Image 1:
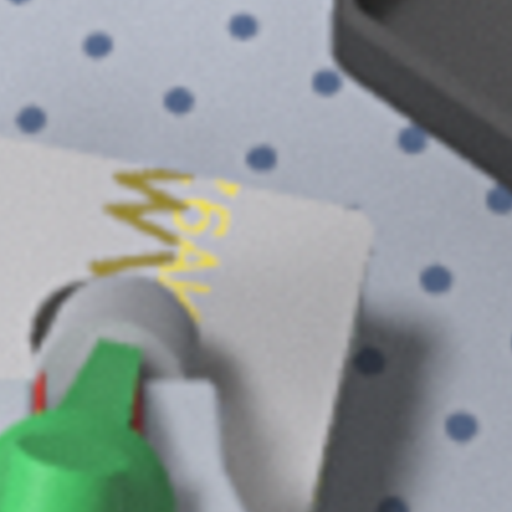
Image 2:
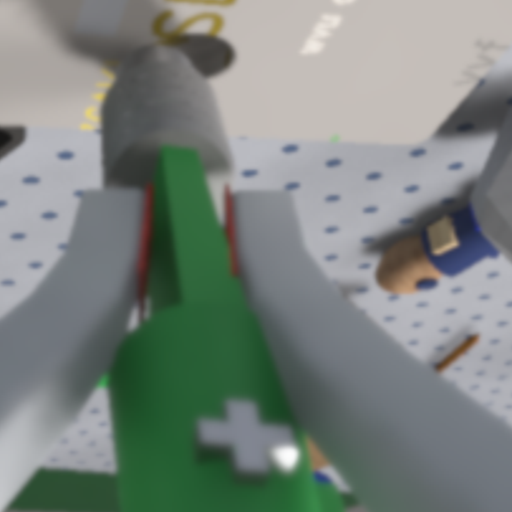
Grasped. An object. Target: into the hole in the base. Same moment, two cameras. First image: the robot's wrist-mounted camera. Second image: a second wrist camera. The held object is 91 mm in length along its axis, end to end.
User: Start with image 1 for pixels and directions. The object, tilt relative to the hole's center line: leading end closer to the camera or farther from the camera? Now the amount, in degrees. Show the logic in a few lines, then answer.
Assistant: Leading end at [133, 324]
50 mm back along its center line: [87, 460]
If it were straight, that would be at [95, 113]
The difference has a component of 298.2 px closer to the camera
At about 10.94 px/mm, that's 298.2 / 10.94 = 27.3 mm
Its rear end leans asin(27.3 / 50) = 33° that way, so its leading end points farther from the camera
Answer: 33° farther

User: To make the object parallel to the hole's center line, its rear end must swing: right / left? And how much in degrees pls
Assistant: 8° right

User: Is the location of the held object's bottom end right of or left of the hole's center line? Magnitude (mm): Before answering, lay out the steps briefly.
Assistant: Leading end at [133, 324], hole at [90, 333]
Gap along the axis ≈ 3.3 mm
Pushed straight in, it lands at [135, 334]
Its miss has a component of 43.9 px right
Scale that way ≈ 8.91 px/mm
Offset = 43.9 / 8.91 = 4.9 mm
Answer: 4.9 mm right

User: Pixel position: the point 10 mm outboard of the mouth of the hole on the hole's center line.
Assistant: [82, 301]

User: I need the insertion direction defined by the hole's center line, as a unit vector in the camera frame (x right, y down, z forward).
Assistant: [0.08, 0.32, 0.94]

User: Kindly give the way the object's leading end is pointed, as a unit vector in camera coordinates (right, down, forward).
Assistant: [0.10, -0.27, 0.96]

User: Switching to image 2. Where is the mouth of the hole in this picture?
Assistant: [188, 60]

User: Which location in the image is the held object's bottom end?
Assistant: [154, 81]

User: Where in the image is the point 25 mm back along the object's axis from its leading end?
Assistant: [168, 168]

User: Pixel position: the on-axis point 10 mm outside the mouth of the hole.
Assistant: [194, 121]

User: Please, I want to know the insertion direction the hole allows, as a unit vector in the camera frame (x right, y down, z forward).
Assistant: [-0.09, -0.84, 0.54]

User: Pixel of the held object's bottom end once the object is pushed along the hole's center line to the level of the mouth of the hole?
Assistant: [153, 61]
